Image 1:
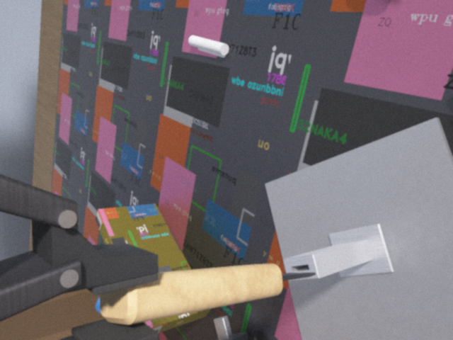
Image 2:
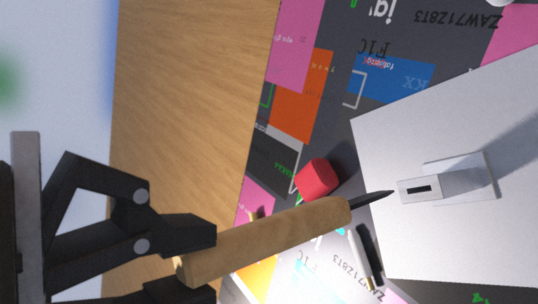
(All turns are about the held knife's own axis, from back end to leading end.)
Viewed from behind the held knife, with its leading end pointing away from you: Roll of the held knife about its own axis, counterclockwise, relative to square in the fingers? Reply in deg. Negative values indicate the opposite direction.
11.9
